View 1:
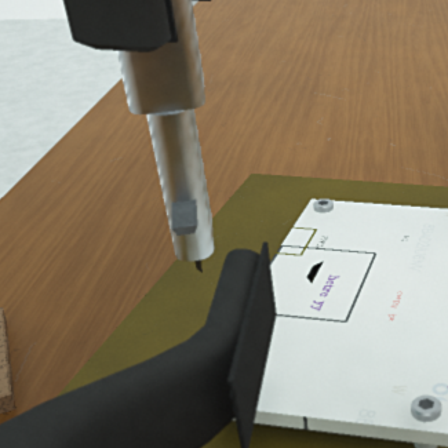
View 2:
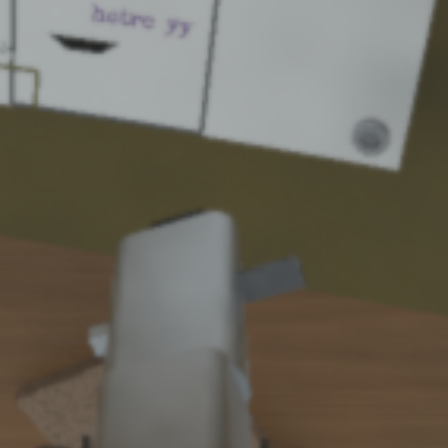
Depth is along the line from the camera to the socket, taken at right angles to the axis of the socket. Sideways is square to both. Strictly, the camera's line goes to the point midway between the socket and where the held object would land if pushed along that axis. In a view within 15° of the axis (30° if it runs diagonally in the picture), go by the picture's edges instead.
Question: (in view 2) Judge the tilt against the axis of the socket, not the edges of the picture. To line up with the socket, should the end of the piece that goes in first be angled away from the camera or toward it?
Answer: toward

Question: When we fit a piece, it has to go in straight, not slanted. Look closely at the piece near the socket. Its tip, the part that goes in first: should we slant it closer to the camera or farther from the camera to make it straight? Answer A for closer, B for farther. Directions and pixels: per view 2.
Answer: A

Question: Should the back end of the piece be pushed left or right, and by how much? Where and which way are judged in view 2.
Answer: Left, 8°

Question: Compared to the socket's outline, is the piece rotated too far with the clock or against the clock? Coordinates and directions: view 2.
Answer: against

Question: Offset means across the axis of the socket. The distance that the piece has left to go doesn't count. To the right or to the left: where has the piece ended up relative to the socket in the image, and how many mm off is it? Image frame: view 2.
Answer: To the right, 25.4 mm

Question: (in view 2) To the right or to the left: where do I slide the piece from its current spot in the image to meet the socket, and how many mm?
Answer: To the left, 25.4 mm

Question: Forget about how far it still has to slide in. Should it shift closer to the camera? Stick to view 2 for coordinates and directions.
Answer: Yes
